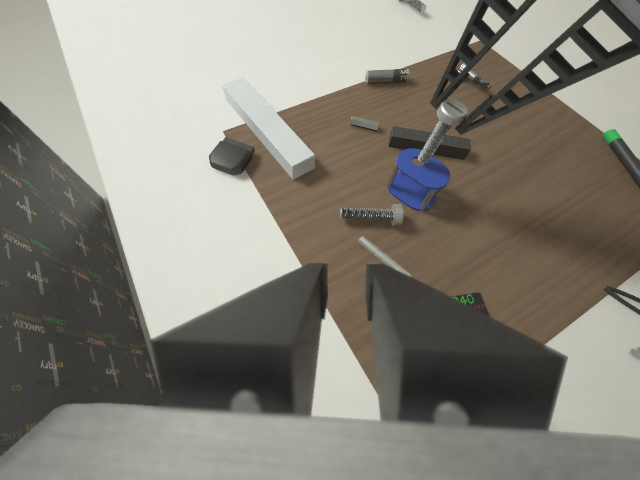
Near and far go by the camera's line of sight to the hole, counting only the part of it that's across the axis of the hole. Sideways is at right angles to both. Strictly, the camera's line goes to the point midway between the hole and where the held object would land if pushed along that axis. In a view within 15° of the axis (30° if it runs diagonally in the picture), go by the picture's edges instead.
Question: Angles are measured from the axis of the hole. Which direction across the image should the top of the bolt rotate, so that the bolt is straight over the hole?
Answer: Left
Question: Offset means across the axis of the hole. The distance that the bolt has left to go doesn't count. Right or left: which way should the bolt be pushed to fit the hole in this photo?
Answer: It should be pushed to the left.
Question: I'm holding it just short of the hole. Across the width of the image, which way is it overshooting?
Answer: To the right.
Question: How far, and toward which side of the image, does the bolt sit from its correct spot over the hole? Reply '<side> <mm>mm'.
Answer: right 2.8mm
